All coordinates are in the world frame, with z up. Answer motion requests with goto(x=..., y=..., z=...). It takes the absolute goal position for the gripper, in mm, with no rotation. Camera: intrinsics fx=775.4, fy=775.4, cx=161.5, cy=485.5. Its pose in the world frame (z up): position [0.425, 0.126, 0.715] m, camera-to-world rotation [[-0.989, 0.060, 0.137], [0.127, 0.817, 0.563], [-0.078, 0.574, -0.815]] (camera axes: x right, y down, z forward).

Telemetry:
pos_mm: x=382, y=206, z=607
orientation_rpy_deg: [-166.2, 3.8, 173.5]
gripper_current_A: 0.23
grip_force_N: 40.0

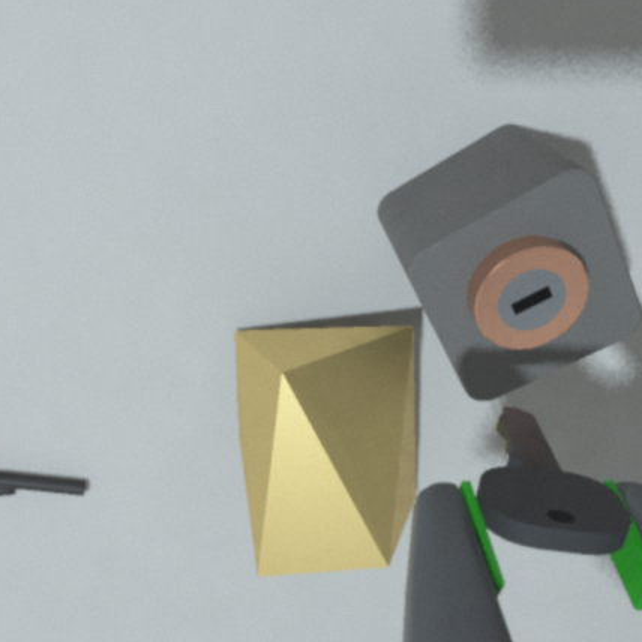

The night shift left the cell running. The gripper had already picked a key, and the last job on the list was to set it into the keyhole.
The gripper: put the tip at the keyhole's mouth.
goto(x=372, y=193, z=582)
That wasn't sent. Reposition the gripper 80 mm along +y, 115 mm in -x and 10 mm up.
goto(x=267, y=286, z=617)
